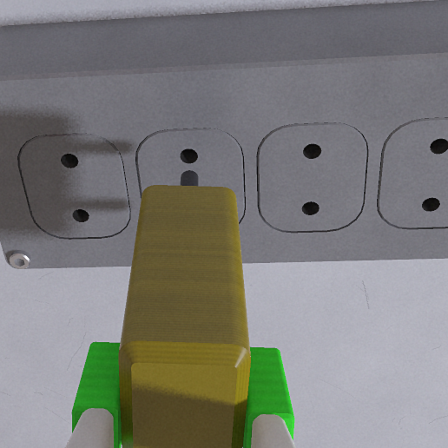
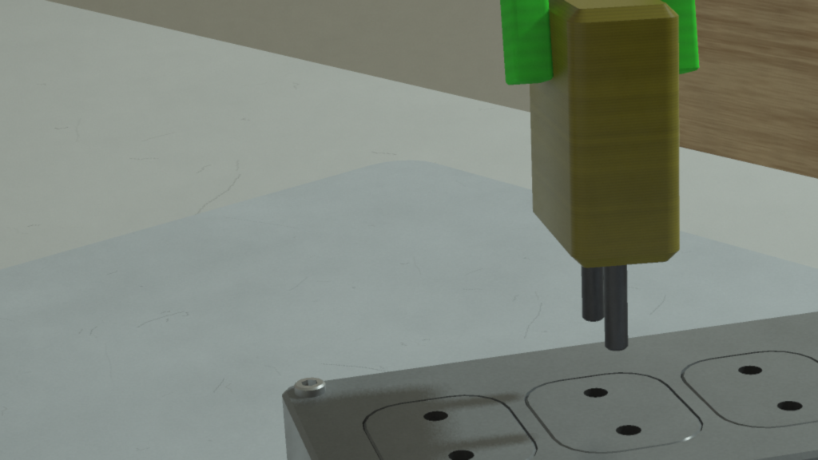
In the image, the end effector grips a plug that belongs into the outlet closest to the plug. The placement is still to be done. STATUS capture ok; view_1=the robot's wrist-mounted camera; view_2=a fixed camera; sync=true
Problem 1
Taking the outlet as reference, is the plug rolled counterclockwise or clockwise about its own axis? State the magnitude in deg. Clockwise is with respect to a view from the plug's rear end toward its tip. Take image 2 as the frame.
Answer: clockwise, 6°
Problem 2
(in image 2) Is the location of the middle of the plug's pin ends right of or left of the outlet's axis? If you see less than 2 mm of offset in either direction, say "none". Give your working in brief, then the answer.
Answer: Tip at (604, 333), outlet at (611, 411)
Gap along the axis ≈ 14.7 mm
Pushed straight in, it lands at (606, 404)
Its miss has a component of 5.5 px left
Scale that way ≈ 5.22 px/mm
Offset = 5.5 / 5.22 = 1.1 mm
Final answer: none
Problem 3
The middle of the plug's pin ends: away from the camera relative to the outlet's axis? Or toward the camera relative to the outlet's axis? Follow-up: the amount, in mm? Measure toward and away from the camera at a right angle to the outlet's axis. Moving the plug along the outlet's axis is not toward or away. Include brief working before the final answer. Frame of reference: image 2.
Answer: Image 2: tip at (604, 333), outlet at (611, 411)
Image 1: tip at (188, 208), outlet at (191, 185)
Let g be the gap along the axis, d the offset away from image 2's camera, and s the offset to the right in image 2
s ≈ -1.0 mm
In image 2 it looks 14.8 mm out along the axis: 0.92 g + 0.4 d = 14.8
In image 1 it looks 6.0 mm out along the axis: 0.6 g - 0.79 d + 0.16 s = 6.0
Solving: g = 14.6 mm, d = 3.3 mm
Final answer: away, 3.3 mm
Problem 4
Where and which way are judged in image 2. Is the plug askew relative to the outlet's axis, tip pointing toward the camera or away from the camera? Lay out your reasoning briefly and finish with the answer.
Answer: Tip at (604, 333)
50 mm back along its center line: (600, 74)
If it were straight, that would be at (598, 78)
The difference has a component of 4.4 px away from the camera
At about 1.3 px/mm, that's 4.4 / 1.3 = 3.4 mm
Its rear end leans asin(3.4 / 50) = 4° that way, so its tip points toward the camera
Final answer: toward
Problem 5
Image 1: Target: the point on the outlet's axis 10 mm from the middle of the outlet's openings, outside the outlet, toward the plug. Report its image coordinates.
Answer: (190, 208)
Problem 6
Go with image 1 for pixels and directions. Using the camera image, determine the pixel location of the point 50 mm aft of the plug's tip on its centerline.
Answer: (184, 369)
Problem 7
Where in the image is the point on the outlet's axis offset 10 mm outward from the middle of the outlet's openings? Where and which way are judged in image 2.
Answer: (610, 362)
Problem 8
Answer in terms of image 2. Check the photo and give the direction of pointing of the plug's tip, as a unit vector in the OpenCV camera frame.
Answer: [0.04, 0.97, 0.25]
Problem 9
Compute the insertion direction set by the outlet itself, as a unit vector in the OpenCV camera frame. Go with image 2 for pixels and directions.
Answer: [0.05, 0.95, 0.31]
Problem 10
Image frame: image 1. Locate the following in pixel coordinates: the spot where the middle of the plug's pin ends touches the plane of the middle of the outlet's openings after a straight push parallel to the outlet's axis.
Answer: (190, 174)
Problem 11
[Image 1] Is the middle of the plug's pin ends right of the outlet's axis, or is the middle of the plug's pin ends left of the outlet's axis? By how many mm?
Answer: left, 0.4 mm
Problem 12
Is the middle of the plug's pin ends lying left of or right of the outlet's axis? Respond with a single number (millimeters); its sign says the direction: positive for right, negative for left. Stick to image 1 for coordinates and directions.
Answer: -0.4
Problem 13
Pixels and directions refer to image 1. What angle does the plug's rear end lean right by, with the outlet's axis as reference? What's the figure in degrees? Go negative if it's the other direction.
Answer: 1
